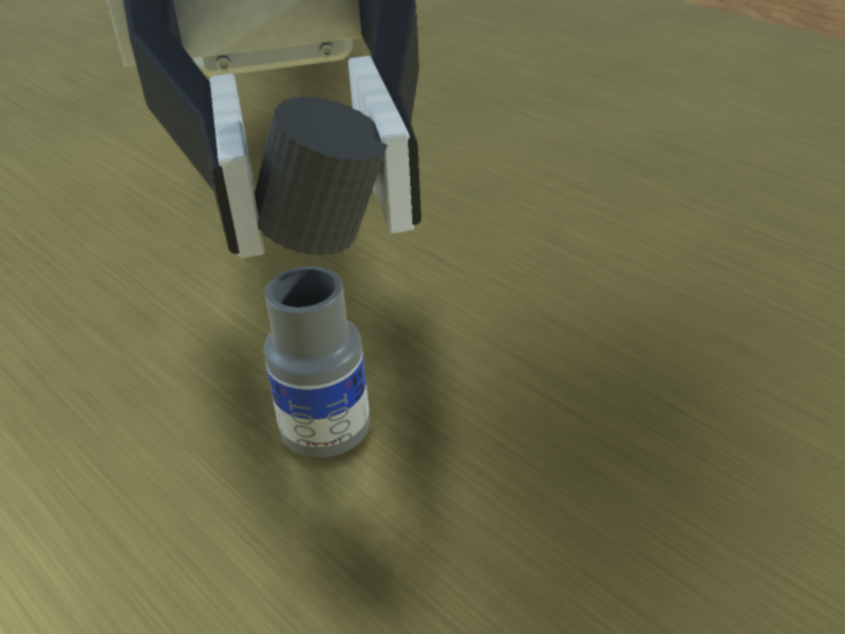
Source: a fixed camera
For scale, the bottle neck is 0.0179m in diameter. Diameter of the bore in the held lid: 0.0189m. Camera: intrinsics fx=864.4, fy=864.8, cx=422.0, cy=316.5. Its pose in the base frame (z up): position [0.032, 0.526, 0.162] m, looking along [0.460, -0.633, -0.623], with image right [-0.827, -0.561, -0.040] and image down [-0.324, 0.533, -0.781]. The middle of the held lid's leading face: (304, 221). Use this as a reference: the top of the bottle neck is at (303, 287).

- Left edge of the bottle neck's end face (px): (264, 293)
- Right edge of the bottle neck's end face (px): (342, 282)
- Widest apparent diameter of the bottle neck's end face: 78 px
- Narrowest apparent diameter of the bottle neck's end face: 45 px
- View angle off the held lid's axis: 56°
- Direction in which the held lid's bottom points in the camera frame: [-0.31, 0.73, 0.60]
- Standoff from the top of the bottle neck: 16.9 mm
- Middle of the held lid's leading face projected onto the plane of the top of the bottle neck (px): (313, 283)
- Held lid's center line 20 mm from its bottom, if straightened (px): (292, 138)
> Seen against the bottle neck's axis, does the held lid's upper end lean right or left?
Right
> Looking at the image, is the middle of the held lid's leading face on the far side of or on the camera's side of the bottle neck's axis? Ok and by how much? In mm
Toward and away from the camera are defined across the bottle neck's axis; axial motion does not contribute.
Far side, 1.1 mm
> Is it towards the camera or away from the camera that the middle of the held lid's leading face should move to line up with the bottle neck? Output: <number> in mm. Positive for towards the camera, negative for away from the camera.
+1.1
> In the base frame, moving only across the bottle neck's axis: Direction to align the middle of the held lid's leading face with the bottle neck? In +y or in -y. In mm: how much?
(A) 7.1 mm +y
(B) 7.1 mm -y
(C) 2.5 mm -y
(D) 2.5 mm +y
D
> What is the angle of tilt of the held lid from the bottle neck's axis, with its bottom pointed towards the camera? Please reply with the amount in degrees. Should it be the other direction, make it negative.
-5
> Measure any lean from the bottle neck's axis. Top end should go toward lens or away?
away
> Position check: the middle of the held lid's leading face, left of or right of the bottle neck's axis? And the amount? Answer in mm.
Right, 2.4 mm
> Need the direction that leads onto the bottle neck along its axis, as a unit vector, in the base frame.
[0.00, 0.00, -1.00]
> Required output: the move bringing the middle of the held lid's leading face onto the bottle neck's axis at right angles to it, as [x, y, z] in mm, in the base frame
[0.9, 2.5, 0.0]
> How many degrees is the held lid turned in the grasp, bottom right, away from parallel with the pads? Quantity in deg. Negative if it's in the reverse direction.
-20
